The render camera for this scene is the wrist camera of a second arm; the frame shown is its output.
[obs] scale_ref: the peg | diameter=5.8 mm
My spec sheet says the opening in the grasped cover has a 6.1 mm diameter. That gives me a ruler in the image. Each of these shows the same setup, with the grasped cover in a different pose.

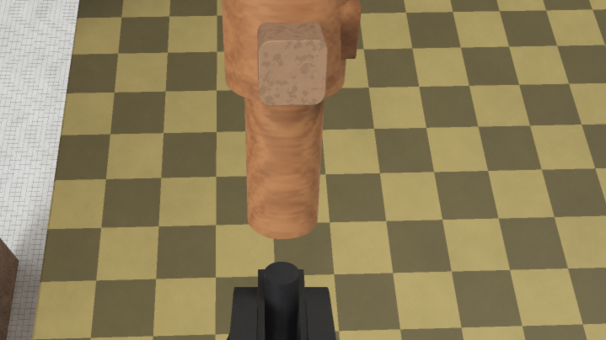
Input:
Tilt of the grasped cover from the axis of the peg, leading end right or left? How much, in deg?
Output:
0°

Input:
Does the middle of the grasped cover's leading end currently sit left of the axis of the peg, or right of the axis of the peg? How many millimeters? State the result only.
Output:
0.0 mm

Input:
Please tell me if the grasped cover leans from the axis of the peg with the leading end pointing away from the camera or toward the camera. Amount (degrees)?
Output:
0°

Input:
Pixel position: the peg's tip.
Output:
[281, 272]

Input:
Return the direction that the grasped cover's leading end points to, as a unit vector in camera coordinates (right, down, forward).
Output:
[0.00, 0.80, 0.61]

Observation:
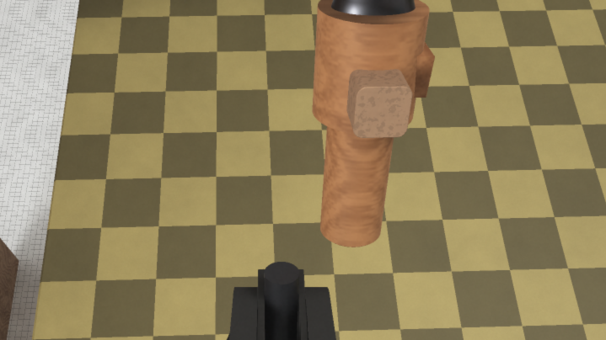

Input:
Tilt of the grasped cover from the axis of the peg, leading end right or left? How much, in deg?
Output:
0°

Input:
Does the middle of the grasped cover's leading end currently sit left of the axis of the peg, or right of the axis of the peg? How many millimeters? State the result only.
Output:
Right, 11.2 mm

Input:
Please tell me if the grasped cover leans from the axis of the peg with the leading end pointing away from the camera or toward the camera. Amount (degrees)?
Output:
Toward, 1°

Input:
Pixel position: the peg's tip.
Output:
[281, 272]

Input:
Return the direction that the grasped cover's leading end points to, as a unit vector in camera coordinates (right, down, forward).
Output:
[-0.01, 0.80, 0.60]

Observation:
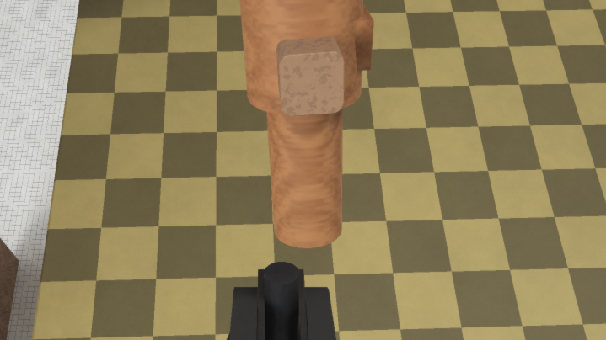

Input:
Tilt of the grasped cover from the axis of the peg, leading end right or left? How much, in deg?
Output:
Right, 4°

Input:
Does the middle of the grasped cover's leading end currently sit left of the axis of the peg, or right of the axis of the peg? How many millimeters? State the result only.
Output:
Right, 4.0 mm

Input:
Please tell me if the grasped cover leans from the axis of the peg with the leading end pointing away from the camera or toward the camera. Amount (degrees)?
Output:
Toward, 3°

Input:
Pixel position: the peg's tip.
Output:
[281, 272]

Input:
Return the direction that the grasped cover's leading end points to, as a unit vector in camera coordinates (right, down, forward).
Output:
[0.06, 0.82, 0.56]

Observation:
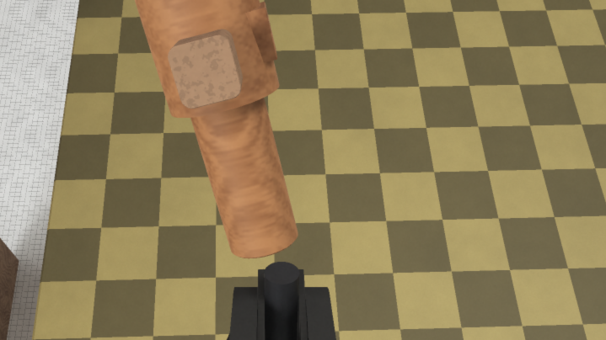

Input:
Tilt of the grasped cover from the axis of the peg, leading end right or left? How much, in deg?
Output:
Right, 14°

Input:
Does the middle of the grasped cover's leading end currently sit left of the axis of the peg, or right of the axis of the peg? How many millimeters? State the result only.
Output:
Left, 2.7 mm

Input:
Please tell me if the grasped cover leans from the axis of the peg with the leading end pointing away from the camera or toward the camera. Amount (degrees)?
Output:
Toward, 12°

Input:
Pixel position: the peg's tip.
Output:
[281, 272]

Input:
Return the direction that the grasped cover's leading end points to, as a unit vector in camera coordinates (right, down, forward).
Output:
[0.24, 0.88, 0.41]

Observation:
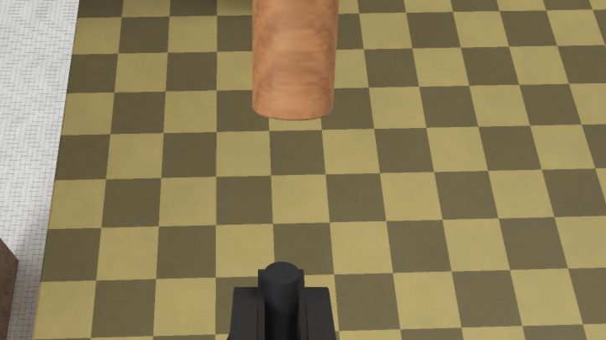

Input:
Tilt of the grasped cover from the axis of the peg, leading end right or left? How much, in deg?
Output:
0°

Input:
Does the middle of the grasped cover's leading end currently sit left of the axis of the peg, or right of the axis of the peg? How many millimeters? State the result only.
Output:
Right, 1.1 mm

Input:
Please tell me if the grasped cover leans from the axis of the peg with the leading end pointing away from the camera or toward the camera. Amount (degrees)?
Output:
Toward, 9°

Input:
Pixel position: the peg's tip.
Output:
[281, 272]

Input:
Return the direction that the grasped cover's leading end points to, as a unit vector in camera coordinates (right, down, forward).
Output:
[-0.01, 0.88, 0.48]

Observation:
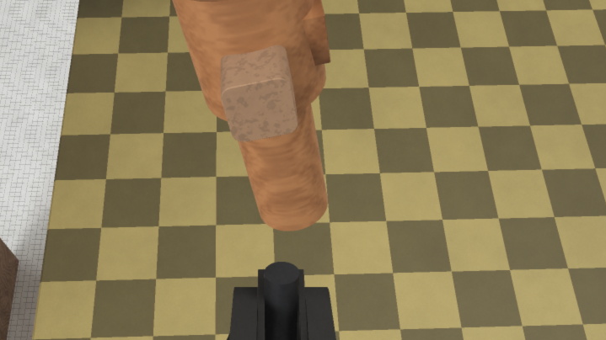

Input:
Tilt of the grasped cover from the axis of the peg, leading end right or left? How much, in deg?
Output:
Right, 10°

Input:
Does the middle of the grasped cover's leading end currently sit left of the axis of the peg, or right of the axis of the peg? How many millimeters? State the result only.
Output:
Right, 1.6 mm

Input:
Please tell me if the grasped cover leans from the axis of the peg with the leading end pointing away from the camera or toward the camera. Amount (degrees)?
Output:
Away, 13°

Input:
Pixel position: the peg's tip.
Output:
[281, 272]

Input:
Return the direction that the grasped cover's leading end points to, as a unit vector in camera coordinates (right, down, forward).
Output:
[0.19, 0.64, 0.75]

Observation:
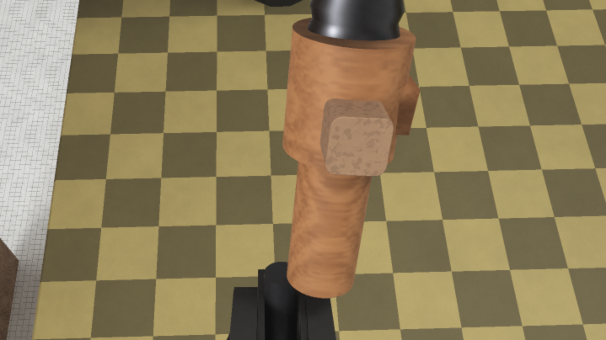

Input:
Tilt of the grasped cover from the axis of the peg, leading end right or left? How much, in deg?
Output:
Left, 4°

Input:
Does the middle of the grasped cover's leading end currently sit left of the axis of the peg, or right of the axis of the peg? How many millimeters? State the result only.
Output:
Right, 6.2 mm

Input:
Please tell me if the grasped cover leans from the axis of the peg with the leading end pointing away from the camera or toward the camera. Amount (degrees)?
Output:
Toward, 5°

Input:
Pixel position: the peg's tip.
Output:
[281, 272]

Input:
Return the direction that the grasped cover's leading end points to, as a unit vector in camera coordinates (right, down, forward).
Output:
[-0.07, 0.84, 0.54]

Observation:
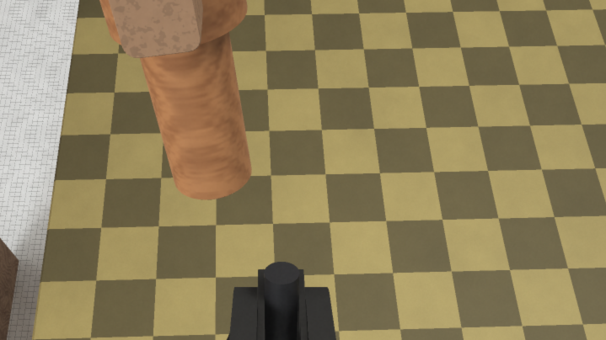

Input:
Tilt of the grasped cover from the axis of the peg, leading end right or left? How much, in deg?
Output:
Right, 7°

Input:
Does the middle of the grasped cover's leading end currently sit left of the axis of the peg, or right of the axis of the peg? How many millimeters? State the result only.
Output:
Left, 9.9 mm

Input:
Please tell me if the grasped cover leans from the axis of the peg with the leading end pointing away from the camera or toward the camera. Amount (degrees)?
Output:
Away, 7°

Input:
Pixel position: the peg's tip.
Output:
[281, 272]

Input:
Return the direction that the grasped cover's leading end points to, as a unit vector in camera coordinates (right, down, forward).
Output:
[0.11, 0.71, 0.70]
